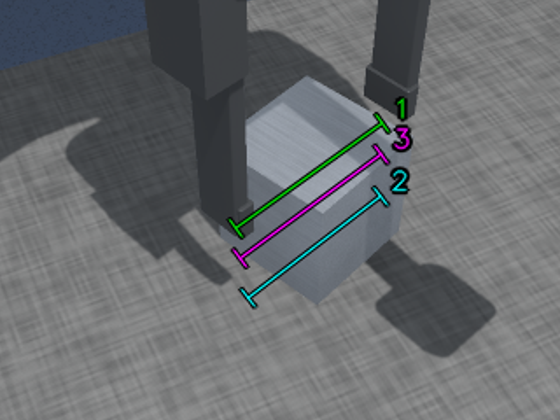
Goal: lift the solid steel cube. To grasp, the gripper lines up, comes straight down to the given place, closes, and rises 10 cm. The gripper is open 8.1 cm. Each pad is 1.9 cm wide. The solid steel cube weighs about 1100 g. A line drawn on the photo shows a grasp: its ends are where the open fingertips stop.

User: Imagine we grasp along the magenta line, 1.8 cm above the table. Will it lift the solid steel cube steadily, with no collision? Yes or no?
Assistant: Yes
